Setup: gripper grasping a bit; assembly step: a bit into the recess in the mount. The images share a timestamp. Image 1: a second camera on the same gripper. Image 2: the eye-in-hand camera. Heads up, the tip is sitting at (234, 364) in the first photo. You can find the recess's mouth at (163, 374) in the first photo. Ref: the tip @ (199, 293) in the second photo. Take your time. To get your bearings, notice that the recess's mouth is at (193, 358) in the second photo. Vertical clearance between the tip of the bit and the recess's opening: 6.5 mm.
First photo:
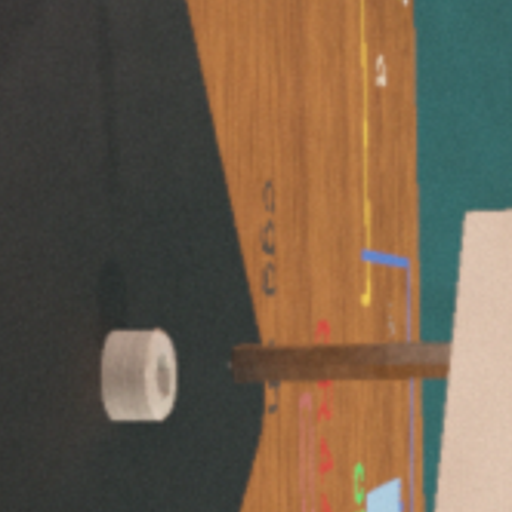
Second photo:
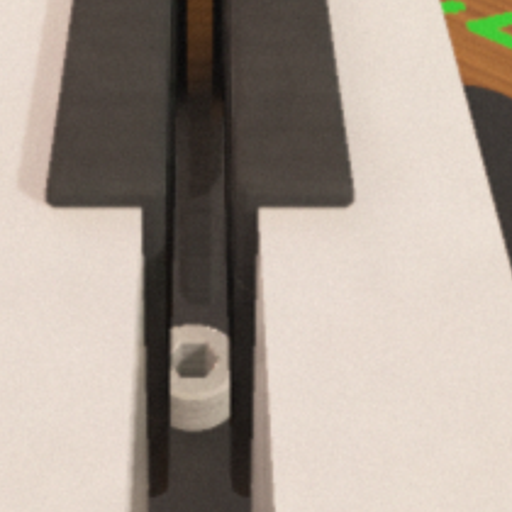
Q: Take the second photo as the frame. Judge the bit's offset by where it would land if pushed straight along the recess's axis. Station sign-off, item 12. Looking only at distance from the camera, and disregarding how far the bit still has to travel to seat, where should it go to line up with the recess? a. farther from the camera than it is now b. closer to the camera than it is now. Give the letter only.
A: b
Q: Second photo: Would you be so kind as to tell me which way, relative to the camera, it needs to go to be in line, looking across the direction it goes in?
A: Toward the camera
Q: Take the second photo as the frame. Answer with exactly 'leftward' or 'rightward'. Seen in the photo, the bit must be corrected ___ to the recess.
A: leftward
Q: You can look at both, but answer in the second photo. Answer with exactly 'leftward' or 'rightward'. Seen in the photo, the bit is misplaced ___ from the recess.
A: rightward
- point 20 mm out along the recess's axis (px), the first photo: (365, 370)
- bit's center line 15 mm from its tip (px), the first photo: (384, 361)
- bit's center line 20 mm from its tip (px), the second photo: (199, 133)
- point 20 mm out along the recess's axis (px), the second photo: (192, 205)
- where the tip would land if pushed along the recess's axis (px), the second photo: (199, 340)
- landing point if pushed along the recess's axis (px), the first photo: (170, 365)
